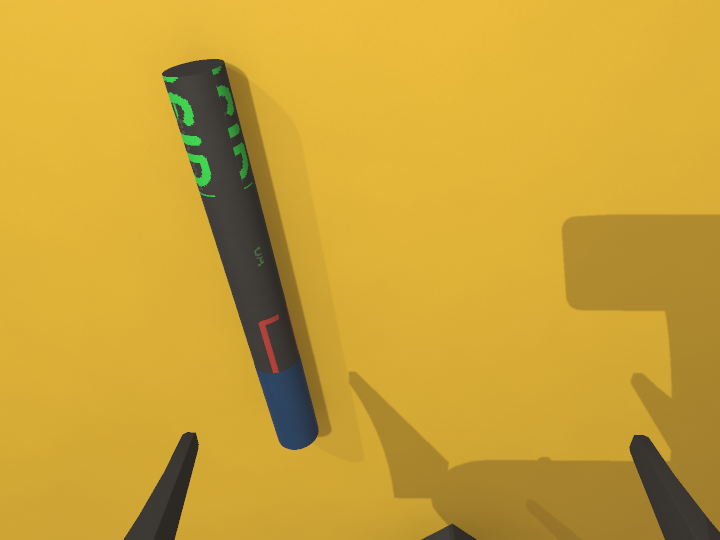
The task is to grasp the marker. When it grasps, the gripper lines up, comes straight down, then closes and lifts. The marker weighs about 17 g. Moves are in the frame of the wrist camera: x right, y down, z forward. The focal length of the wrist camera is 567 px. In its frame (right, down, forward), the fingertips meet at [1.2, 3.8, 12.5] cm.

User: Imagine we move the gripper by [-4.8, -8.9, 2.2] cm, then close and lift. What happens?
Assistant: It's held firmly, and lifts cleanly.

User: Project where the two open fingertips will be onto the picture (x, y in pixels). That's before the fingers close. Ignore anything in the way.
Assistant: [38, 73] and [407, 72]

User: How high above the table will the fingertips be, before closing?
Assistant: 0.6 cm

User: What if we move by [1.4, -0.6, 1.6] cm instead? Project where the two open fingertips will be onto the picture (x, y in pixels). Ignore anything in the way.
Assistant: [271, 397] and [657, 399]
